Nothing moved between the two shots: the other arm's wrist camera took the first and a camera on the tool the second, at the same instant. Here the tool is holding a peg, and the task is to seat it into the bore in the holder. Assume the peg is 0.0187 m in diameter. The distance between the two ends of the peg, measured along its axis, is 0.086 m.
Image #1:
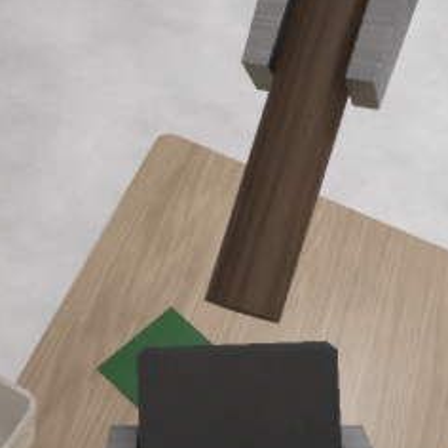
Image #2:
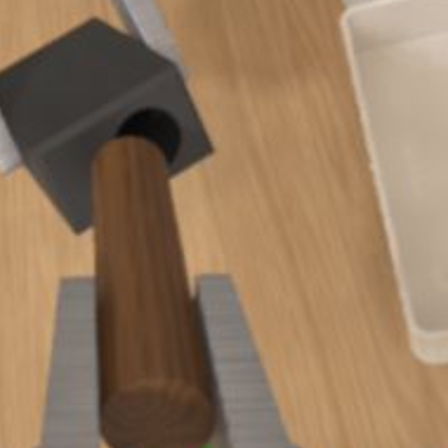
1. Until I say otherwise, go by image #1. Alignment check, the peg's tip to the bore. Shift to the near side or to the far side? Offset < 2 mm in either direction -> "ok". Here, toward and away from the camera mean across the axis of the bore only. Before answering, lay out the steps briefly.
Image #1: leading end at [241, 311], bore at [205, 345]
Image #2: leading end at [129, 170], bore at [147, 142]
Let g be the gap along the axis, d the offset away from image #1's camera, and s the offset to the right in image #1
s ≈ 8.9 mm
In image #1 it looks 7.7 mm out along the axis: 1.0 g - 0.01 d = 7.7
In image #2 it looks 0.9 mm out along the axis: 0.5 g + 0.77 d - 0.4 s = 0.9
Solving: g = 7.7 mm, d = 0.8 mm
=> ok
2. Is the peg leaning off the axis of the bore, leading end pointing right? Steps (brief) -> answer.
Leading end at [241, 311]
50 mm back along its center line: [303, 112]
If it were straight, that would be at [233, 104]
The difference has a component of 69.0 px right
At about 4.16 px/mm, that's 69.0 / 4.16 = 16.6 mm
Its back end leans asin(16.6 / 50) = 19° that way, so its leading end points left
=> no
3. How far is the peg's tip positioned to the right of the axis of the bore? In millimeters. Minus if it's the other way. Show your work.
Leading end at [241, 311], bore at [205, 345]
Gap along the axis ≈ 7.7 mm
Pushed straight in, it lands at [242, 344]
Its miss has a component of 37.6 px right
Scale that way ≈ 4.22 px/mm
Offset = 37.6 / 4.22 = 8.9 mm
=> 8.9
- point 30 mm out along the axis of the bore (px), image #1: [200, 219]
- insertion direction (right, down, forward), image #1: [0.04, 1.00, -0.05]
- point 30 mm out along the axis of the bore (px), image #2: [198, 185]
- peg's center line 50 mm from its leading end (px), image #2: [142, 289]
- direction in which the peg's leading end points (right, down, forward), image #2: [0.01, -0.44, 0.90]
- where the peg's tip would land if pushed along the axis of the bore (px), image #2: [118, 159]
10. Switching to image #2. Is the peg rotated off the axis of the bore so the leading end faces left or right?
right
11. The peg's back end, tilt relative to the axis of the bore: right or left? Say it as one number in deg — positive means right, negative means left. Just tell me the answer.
-18
